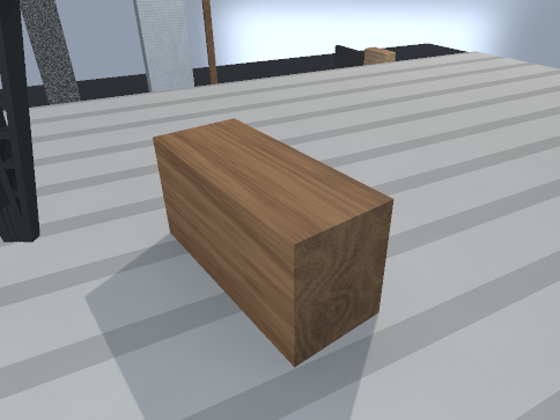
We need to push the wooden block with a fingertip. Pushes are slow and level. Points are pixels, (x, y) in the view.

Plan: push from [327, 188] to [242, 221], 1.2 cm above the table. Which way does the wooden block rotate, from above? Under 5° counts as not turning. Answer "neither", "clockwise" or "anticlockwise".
anticlockwise
